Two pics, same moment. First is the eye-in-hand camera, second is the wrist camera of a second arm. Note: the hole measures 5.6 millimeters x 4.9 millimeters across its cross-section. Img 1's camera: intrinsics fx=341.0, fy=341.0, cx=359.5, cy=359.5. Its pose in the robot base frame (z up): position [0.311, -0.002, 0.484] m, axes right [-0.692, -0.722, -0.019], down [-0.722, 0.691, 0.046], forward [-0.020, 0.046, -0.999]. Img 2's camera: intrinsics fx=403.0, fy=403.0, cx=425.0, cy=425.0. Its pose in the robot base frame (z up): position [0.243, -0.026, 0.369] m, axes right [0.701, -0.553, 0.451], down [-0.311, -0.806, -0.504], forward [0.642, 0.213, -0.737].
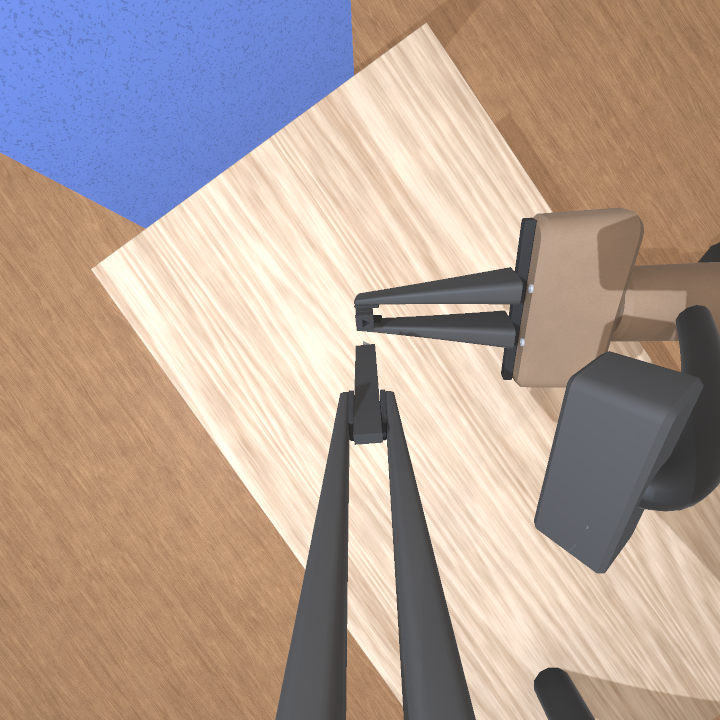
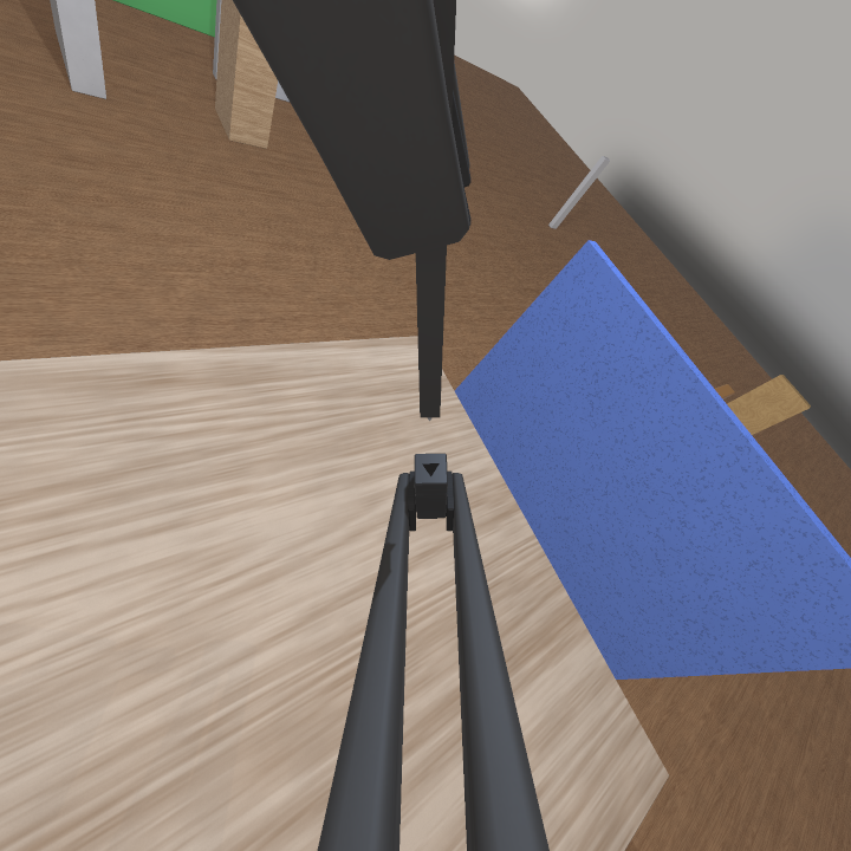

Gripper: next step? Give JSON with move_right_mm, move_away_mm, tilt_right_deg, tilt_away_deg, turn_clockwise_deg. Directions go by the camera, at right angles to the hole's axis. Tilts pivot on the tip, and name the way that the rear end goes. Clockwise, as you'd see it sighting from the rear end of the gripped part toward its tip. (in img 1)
{"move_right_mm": -0.1, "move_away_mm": -0.3, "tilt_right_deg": 0, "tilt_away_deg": 0, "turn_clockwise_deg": 0}
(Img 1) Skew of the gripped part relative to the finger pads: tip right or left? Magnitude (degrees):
0.1° left
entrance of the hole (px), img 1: (364, 323)
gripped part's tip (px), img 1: (365, 344)
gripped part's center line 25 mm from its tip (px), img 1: (366, 367)
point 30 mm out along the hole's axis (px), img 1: (365, 345)
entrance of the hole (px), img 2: (430, 468)
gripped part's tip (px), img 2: (429, 413)
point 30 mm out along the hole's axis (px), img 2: (430, 408)
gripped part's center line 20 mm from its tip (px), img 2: (429, 357)
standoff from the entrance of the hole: 2.79 cm
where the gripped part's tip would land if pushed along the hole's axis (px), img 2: (429, 468)
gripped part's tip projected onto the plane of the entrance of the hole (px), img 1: (365, 323)
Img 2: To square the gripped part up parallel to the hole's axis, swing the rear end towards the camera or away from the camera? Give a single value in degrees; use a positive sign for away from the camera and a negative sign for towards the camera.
0.0
